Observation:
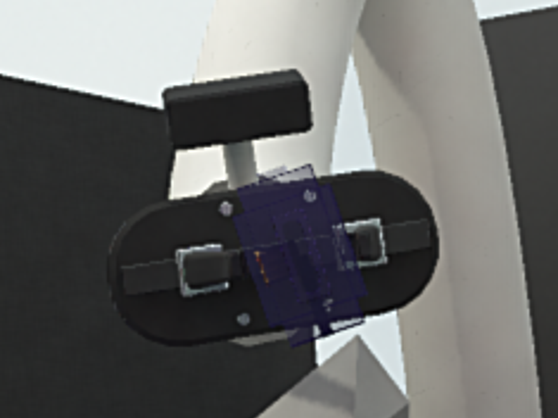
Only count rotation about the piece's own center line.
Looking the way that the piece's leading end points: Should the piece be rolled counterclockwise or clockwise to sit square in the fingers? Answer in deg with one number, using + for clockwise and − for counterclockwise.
-10
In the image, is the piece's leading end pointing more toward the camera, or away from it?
Toward
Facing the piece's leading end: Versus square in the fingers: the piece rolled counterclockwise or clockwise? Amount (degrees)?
10° counterclockwise
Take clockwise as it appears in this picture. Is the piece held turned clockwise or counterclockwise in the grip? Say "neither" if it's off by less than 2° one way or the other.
Counterclockwise
